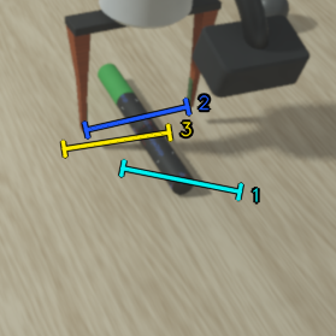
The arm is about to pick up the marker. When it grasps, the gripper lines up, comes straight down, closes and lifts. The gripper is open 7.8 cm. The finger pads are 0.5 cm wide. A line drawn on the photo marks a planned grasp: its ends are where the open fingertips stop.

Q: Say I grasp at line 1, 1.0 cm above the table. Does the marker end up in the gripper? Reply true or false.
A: false
